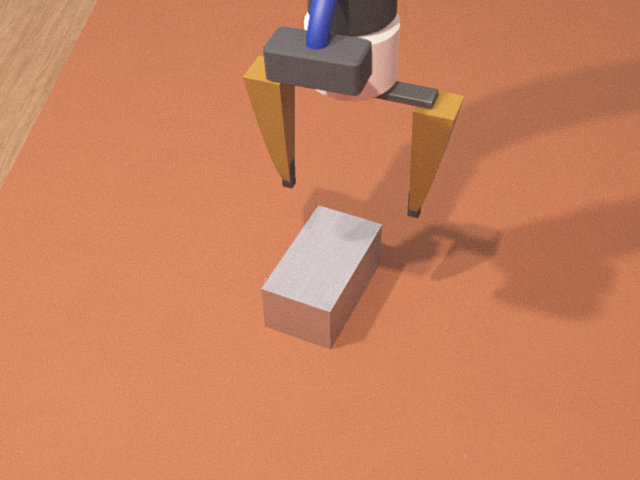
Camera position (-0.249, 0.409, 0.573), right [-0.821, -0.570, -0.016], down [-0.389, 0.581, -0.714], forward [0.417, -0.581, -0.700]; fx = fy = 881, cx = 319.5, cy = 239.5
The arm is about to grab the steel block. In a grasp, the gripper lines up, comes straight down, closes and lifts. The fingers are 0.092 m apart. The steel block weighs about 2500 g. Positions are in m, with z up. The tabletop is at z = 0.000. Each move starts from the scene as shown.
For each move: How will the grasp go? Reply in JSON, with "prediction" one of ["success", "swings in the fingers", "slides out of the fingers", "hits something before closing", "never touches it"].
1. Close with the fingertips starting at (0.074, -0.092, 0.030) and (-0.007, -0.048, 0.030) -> {"prediction": "slides out of the fingers"}
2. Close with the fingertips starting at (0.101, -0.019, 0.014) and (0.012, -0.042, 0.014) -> {"prediction": "swings in the fingers"}
